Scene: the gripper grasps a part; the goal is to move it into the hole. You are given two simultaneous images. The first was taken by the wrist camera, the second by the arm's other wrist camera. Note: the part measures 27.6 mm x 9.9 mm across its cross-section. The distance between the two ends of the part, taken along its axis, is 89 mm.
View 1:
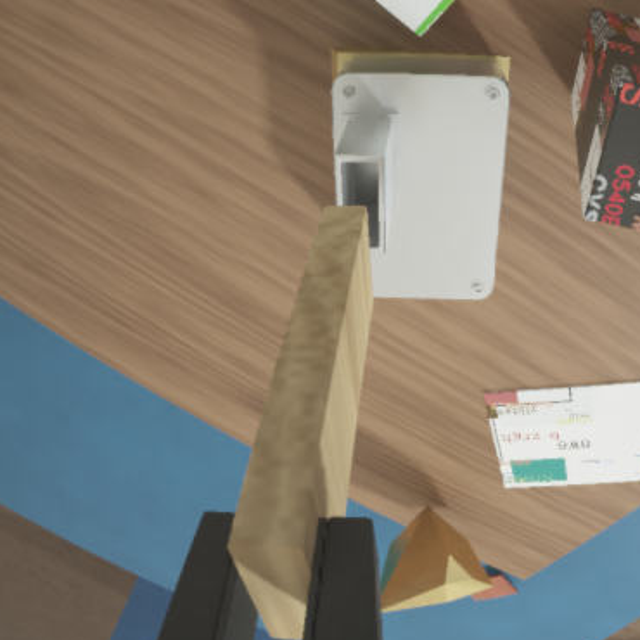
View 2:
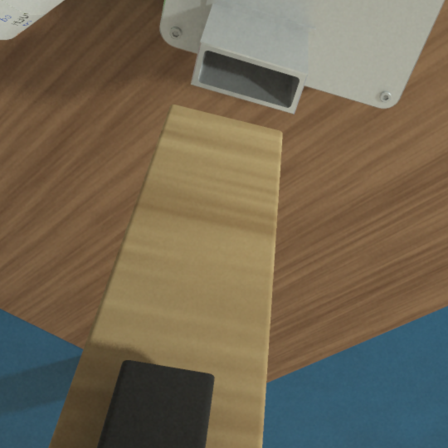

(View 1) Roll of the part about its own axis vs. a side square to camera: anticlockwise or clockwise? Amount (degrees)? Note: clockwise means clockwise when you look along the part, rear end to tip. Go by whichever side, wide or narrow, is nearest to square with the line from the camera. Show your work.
Across its tip, its midline runs from (329, 257) to (370, 256)
Square to the camera, that would run from (329, 252) to (369, 261)
So it's rolled about 15° anticlockwise
So: Anticlockwise, 15°

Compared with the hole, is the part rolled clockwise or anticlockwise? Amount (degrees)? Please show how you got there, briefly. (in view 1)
Across its tip, its midline runs from (329, 257) to (370, 256)
Matched to the hole, that would run from (329, 256) to (370, 257)
So it's rolled about 2° anticlockwise
So: Anticlockwise, 2°

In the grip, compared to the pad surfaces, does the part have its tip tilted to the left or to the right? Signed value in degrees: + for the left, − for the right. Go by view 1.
0

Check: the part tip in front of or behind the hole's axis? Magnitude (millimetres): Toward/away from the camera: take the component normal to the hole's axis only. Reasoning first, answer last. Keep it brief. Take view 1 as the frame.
View 1: tip at (349, 257), hole at (360, 206)
View 2: tip at (223, 134), hole at (249, 80)
Let g be the gap along the axis, d the offset away from view 1's camera, and s the offset to the right in view 1
s ≈ 0.1 mm
In view 1 it looks 12.4 mm out along the axis: 0.47 g + 0.88 d = 12.4
In view 2 it looks -3.8 mm across the axis (right is positive): 0.94 d + 0.33 s = -3.8
Solving: g = 34.0 mm, d = -4.1 mm
So: In front, 4.1 mm
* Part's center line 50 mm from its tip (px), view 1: (318, 404)
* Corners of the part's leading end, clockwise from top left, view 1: (323, 206), (366, 205), (373, 303), (334, 304)
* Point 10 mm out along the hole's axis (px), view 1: (356, 223)
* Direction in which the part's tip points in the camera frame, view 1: [-0.02, -0.63, 0.77]
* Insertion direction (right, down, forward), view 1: [-0.02, -0.63, 0.77]
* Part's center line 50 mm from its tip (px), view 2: (194, 277)
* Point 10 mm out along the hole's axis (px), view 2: (246, 96)
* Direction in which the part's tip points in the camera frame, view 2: [-0.02, -0.63, 0.77]
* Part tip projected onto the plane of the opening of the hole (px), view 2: (236, 72)
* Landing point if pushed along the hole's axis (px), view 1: (364, 194)

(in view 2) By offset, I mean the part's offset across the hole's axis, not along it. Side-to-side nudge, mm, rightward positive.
3.8 mm

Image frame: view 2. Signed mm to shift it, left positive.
-3.8 mm
